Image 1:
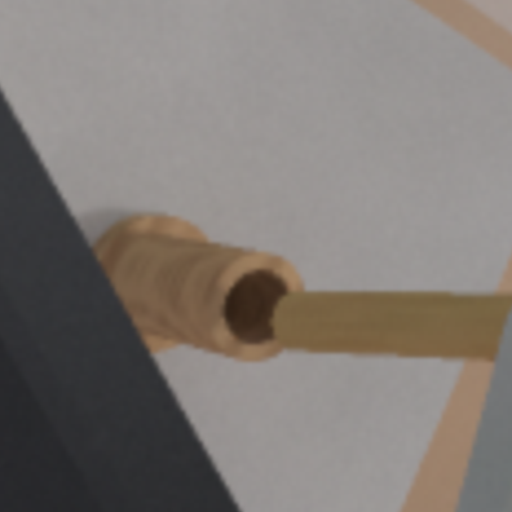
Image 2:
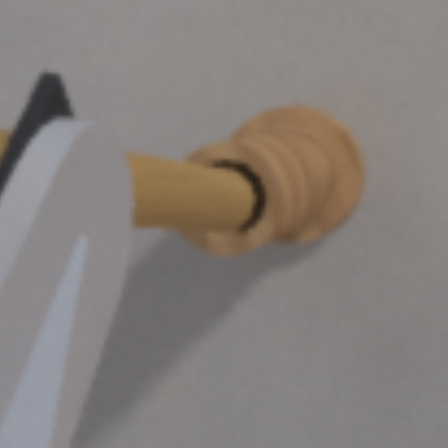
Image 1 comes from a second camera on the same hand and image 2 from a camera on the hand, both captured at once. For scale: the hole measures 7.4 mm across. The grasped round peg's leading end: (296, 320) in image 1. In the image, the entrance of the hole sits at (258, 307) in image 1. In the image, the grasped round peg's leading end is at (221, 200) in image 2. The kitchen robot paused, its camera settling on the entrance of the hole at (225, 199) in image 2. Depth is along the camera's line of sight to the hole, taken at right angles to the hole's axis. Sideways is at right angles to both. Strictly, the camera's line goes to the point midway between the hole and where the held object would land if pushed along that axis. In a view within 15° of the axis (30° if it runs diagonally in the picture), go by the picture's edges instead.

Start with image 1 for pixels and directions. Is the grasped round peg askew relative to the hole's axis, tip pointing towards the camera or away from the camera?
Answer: Towards
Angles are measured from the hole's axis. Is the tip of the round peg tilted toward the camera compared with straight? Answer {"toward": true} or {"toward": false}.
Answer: {"toward": true}
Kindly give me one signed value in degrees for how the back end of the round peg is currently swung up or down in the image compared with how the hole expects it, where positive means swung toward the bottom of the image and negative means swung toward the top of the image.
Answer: -7.0°
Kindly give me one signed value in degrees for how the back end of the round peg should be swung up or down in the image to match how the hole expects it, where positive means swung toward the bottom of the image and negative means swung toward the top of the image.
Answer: +7.0°
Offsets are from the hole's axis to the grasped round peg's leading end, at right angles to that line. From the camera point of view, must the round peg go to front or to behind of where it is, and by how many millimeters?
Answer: To front, 1 mm
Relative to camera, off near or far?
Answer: Far
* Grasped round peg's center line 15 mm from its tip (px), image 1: (397, 323)
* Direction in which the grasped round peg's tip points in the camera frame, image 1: [-0.74, 0.10, 0.67]
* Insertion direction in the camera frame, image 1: [-0.66, 0.02, 0.76]
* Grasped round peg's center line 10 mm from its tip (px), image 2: (185, 196)
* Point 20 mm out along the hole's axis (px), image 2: (150, 227)
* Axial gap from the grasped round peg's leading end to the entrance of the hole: 5 mm
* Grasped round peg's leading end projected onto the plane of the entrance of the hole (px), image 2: (239, 194)
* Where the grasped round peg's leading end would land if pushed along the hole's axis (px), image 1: (269, 314)
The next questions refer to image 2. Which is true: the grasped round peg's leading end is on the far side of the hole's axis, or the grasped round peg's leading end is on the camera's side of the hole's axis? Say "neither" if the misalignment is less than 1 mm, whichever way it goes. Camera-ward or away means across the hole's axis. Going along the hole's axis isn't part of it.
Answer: Camera's side
